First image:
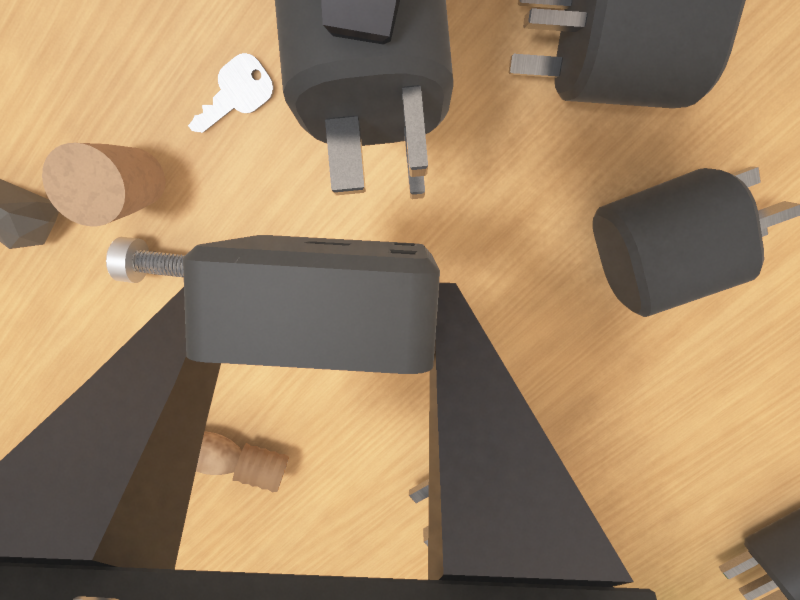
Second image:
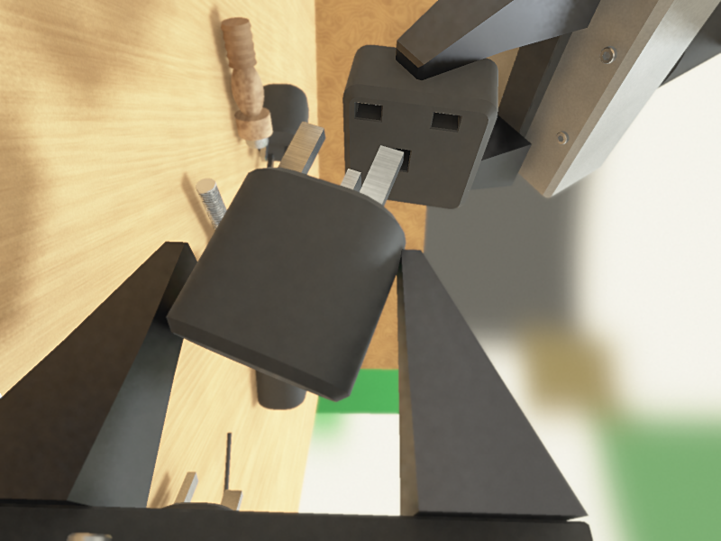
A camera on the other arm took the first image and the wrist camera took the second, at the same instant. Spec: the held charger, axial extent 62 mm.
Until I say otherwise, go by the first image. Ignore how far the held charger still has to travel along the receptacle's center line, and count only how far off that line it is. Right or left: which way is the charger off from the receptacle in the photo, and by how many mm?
Right, 4 mm

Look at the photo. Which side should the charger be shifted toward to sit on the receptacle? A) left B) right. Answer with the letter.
A

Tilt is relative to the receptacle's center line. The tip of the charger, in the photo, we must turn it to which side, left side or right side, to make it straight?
left

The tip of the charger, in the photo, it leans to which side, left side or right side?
right

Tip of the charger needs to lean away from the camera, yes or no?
Yes

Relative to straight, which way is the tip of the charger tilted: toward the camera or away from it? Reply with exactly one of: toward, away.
toward

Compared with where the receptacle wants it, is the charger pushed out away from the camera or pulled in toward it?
Pushed out
